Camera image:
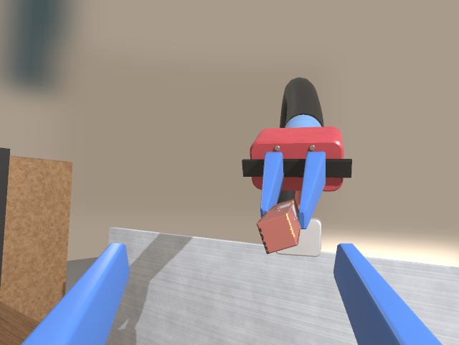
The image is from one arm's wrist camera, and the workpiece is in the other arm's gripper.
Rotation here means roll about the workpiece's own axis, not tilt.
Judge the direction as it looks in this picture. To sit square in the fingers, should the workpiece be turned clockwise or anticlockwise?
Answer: clockwise
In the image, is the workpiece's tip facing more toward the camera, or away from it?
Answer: toward
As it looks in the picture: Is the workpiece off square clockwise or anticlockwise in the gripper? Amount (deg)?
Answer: anticlockwise, 19.3°
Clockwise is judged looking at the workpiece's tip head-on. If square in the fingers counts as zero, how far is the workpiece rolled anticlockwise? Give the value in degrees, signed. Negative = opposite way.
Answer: 19.3
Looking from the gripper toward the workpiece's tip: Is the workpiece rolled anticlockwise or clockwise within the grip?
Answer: clockwise
